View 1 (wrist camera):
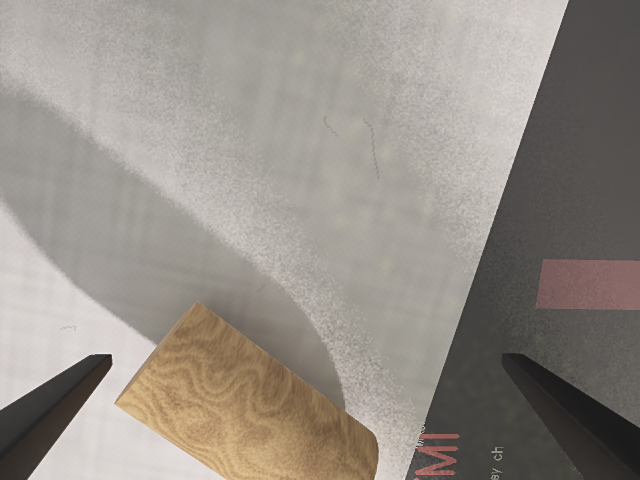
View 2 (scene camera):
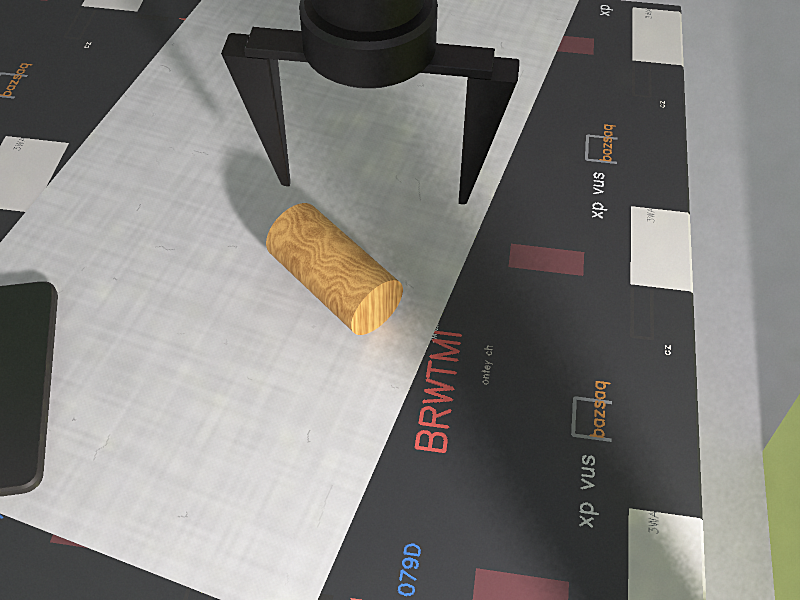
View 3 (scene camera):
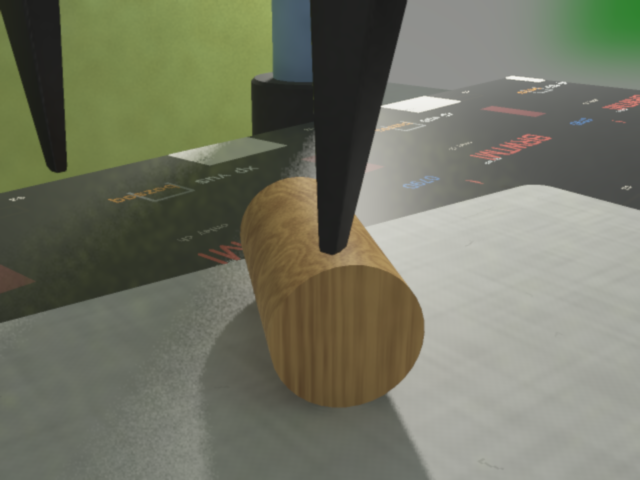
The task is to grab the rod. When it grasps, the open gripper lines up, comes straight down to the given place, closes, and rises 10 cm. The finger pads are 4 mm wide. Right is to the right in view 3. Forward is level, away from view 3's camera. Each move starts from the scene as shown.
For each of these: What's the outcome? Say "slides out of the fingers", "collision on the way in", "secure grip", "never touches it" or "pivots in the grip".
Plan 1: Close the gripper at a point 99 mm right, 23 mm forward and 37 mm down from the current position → collision on the way in
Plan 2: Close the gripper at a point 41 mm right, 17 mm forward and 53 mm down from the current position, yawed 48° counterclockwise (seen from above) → collision on the way in
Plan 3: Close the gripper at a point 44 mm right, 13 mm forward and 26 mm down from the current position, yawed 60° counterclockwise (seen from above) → secure grip
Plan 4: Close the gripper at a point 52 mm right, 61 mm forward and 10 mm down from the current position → never touches it
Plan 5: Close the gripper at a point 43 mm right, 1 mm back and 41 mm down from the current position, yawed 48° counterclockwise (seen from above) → secure grip
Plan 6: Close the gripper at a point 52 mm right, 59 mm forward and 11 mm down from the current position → never touches it
